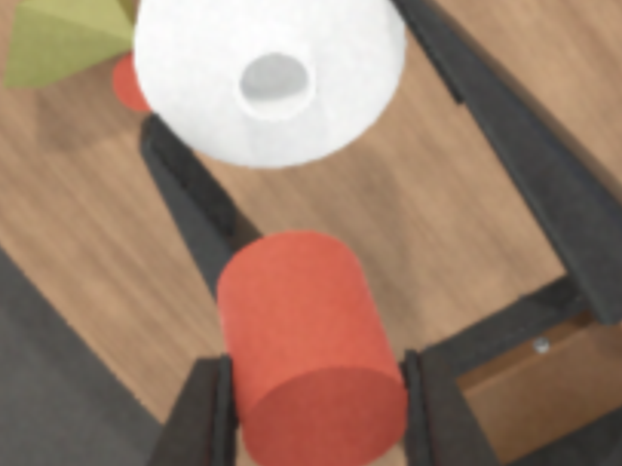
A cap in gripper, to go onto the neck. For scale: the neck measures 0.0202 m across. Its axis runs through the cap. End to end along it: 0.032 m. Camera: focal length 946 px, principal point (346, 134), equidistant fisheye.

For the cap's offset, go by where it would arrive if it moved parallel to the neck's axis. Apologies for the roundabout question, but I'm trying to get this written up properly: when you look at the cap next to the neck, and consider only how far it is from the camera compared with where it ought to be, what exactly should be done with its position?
Move it closer to the camera
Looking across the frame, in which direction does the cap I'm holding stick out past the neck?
To the left.
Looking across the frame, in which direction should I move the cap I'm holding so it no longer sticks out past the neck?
To the right.
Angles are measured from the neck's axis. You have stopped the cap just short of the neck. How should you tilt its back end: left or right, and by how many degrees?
Left, 5°
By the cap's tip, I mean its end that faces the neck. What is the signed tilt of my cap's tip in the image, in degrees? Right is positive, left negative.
-5°
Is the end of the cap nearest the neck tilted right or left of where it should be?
left
